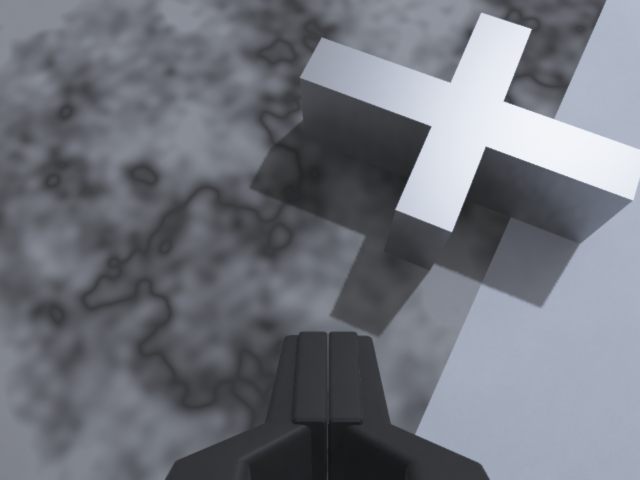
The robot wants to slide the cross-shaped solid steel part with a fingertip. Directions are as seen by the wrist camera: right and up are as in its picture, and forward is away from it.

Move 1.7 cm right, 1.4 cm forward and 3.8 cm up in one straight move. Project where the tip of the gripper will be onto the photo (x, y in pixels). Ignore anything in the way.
(395, 207)

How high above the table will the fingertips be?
2.4 cm

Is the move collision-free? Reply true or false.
false
